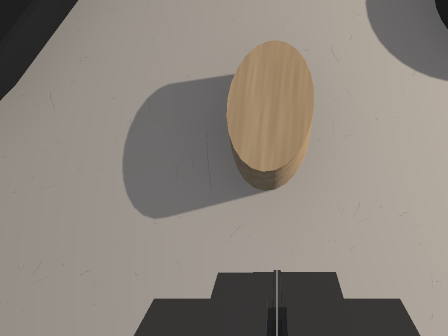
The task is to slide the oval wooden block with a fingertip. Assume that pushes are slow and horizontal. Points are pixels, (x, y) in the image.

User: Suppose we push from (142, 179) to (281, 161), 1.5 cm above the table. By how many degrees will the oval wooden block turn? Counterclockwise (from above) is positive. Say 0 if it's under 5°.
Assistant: 45

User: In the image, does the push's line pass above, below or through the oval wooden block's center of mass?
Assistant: Below it

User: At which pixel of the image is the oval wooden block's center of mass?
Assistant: (270, 114)

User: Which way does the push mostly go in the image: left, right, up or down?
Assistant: right
